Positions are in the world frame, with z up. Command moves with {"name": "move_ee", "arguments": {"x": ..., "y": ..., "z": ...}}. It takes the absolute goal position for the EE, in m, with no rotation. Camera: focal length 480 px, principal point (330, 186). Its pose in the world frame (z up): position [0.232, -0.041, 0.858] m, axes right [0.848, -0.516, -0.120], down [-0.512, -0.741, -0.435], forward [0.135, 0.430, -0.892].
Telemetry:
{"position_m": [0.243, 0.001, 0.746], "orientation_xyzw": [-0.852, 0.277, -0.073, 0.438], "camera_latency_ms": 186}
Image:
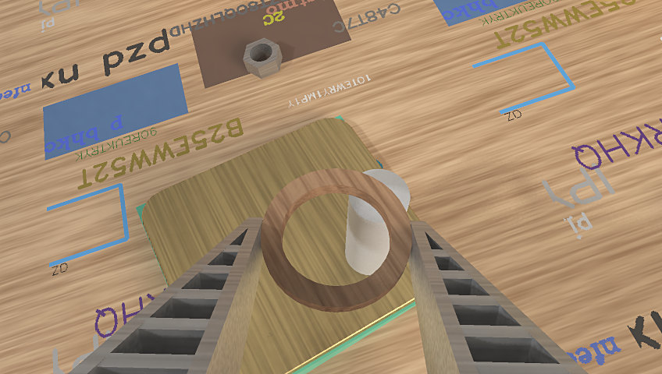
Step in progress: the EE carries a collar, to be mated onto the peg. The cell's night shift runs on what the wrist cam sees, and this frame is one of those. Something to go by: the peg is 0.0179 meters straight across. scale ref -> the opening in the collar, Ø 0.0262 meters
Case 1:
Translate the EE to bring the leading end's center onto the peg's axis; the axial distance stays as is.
{"name": "move_ee", "arguments": {"x": 0.264, "y": 0.012, "z": 0.743}}
